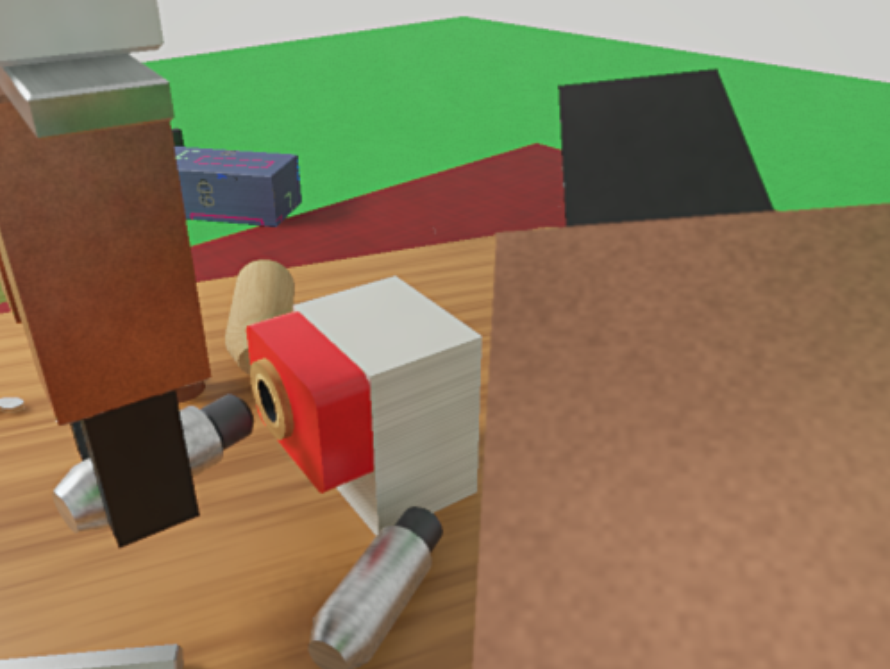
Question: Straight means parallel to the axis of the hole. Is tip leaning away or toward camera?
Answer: away
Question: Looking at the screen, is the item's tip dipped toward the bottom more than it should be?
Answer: No
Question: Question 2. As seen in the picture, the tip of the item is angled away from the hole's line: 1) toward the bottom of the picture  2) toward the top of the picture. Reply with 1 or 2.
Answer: 2
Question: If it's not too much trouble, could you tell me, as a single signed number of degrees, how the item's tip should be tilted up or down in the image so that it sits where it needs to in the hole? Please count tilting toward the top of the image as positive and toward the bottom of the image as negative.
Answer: -9°
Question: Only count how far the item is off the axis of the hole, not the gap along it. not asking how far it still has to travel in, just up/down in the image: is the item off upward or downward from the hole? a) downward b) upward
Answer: a
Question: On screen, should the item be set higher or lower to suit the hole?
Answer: higher
